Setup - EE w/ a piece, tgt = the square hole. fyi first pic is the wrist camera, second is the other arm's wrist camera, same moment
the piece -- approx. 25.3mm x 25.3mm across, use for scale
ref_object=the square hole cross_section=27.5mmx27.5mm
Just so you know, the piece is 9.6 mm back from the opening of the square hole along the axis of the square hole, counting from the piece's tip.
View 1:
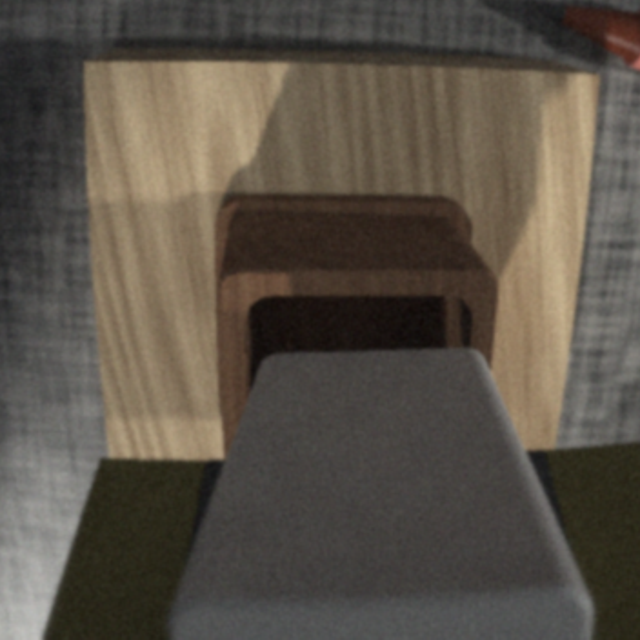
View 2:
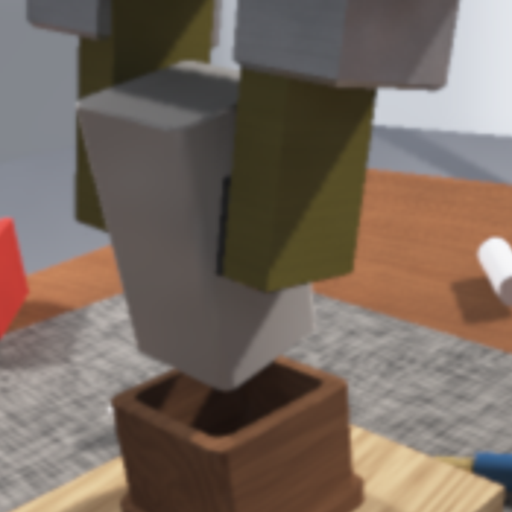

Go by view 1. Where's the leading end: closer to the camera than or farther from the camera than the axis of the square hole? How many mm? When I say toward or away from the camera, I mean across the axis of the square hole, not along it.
Farther, 2.3 mm
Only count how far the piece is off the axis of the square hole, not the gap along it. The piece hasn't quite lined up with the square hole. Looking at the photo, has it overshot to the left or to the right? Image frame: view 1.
It has overshot to the right.
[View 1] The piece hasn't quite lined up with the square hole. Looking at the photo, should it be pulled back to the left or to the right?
It should be pulled back to the left.
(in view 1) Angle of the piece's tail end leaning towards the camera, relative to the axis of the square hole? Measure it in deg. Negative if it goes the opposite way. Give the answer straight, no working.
9
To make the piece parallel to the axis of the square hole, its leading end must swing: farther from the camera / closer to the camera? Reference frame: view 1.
Closer
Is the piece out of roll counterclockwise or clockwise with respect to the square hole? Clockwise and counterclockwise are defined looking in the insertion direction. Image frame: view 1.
Counterclockwise
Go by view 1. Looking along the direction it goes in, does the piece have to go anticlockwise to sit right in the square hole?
No
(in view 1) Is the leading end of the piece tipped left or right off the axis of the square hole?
Right
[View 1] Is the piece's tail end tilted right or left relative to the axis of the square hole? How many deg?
Left, 4 deg
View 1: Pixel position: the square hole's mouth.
(357, 398)
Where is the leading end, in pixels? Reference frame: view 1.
(375, 453)
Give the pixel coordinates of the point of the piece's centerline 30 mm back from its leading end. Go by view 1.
(380, 600)
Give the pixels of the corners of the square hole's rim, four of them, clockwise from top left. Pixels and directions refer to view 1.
(244, 295), (474, 294), (456, 485), (248, 490)
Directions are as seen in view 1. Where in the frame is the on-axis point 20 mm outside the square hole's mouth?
(375, 489)
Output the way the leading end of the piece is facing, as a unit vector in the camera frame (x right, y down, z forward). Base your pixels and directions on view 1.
[-0.01, -0.13, 0.99]
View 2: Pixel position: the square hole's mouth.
(229, 389)
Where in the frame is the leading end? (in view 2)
(227, 339)
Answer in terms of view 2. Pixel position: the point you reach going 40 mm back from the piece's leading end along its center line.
(191, 140)
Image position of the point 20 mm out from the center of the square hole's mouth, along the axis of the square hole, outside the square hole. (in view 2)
(216, 293)
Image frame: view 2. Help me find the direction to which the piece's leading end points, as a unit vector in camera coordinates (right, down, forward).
[0.06, 0.83, 0.56]
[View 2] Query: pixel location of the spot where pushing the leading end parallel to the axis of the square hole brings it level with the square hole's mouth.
(233, 383)
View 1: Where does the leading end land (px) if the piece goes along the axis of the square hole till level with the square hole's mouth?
(366, 412)
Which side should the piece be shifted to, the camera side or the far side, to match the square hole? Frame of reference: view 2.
The camera side, 2.3 mm.
